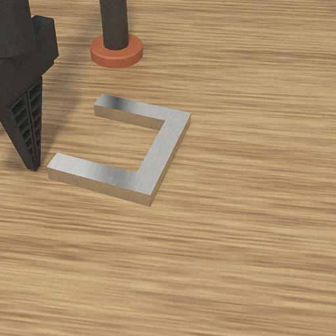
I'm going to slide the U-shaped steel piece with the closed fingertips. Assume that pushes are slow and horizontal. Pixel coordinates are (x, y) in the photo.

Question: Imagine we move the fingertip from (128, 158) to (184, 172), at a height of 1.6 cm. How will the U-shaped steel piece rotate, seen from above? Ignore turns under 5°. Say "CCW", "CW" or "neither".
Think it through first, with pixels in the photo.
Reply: In the photo, it goes mostly right.
The center of mass is at (134, 146).
The push's line passes below the center of mass.
Pushing right, below the center of mass, turns it counterclockwise.
Answer: CCW
